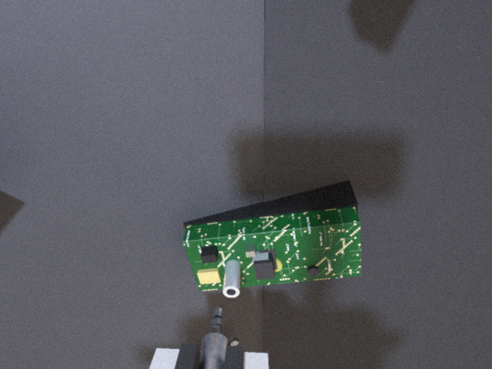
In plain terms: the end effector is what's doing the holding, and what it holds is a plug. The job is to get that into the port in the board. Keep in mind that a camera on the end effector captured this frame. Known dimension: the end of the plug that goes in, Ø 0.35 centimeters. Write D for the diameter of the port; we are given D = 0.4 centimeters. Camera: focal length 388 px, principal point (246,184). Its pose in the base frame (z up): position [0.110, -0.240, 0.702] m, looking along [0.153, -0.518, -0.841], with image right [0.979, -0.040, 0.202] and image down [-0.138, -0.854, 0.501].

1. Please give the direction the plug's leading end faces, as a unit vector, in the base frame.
[0.23, 0.03, -0.97]

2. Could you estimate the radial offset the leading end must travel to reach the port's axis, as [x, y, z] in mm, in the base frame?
[4.5, 1.5, 1.1]

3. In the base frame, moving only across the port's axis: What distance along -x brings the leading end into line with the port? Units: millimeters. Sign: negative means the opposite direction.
-4.5

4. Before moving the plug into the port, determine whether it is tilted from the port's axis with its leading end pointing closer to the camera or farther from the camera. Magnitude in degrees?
0°

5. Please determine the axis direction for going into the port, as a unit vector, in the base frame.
[0.23, 0.03, -0.97]

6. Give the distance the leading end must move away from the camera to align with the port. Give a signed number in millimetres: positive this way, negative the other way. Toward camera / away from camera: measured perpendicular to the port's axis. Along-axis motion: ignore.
-2.1

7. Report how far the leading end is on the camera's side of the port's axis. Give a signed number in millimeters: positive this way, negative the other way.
-2.1
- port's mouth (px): (231,292)
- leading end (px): (218,309)
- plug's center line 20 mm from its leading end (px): (213,355)
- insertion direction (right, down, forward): [0.03, -0.55, 0.84]
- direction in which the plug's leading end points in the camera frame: [0.03, -0.55, 0.84]

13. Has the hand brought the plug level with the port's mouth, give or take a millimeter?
no
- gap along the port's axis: 7.4 mm
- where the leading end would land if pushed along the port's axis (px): (220,294)
